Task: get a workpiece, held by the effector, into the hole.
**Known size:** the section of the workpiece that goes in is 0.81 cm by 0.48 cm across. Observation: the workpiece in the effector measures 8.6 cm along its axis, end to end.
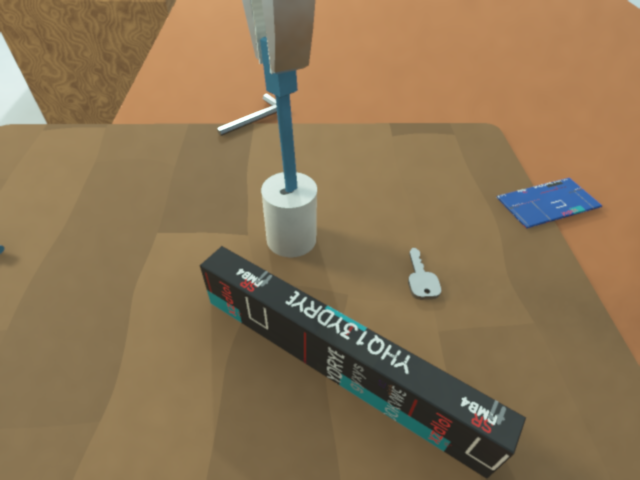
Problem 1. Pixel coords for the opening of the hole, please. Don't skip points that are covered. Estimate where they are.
[286, 190]

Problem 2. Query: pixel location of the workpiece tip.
[291, 189]

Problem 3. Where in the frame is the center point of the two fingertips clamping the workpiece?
[282, 65]

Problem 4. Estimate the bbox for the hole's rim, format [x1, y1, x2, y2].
[279, 187, 293, 194]

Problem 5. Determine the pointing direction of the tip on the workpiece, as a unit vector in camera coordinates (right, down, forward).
[0.03, 0.74, 0.67]

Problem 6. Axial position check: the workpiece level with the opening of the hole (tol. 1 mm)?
Yes

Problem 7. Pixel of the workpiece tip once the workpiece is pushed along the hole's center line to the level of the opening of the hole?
[291, 189]

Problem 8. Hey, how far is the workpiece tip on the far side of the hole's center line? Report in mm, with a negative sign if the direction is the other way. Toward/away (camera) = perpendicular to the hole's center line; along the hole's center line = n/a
1.1

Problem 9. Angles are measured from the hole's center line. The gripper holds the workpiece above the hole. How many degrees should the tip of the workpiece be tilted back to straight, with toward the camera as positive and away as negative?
-6°

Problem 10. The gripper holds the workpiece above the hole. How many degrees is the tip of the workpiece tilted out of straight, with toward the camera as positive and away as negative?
+6°

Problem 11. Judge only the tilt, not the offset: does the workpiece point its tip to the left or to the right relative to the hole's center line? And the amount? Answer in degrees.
Right, 3°

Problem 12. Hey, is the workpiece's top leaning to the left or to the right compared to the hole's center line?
Left

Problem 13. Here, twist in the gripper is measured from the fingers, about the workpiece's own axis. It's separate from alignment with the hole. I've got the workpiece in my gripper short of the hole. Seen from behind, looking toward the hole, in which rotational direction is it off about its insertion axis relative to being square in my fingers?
Counter-clockwise

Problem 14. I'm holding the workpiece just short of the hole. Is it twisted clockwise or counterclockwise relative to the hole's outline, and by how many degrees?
Counterclockwise, 16 degrees.

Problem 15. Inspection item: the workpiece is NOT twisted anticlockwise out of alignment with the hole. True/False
False

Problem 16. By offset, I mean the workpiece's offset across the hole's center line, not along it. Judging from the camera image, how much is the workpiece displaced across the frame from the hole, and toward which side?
3.0 mm toward the right

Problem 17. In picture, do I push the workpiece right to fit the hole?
No
